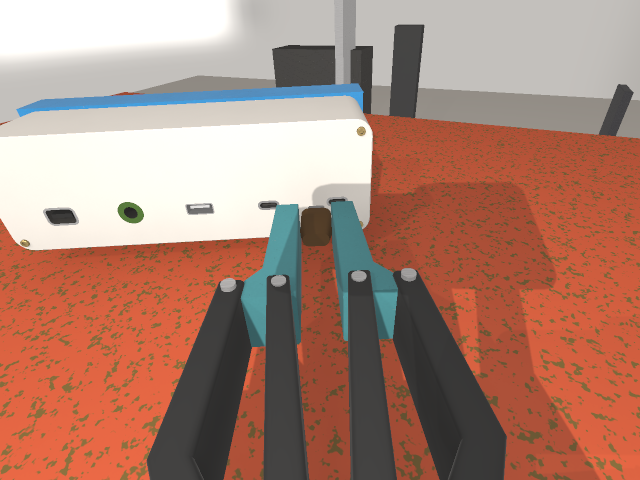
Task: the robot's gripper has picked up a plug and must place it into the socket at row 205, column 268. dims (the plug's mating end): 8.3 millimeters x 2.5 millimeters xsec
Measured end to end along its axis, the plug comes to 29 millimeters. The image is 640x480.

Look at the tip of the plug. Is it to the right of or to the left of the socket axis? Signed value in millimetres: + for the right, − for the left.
+24
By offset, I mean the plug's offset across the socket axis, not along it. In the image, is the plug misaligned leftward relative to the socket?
No
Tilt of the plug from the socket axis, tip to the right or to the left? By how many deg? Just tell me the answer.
Right, 1.8 degrees
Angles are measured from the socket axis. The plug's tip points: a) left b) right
b
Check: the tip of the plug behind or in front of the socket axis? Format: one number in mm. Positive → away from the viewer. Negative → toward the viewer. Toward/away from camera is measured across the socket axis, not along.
-4
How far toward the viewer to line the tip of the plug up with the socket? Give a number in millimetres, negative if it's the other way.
-4
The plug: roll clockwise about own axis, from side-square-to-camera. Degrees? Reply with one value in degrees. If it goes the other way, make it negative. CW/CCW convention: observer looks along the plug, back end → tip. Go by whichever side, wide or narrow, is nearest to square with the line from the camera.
-3.0
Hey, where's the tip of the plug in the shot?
(316, 207)
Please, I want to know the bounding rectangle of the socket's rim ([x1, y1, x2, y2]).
[260, 202, 277, 208]
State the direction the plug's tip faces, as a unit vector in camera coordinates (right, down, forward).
[-0.01, -0.52, 0.86]
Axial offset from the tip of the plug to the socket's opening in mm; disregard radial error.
6 mm
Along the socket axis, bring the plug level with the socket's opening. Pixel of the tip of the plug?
(315, 202)
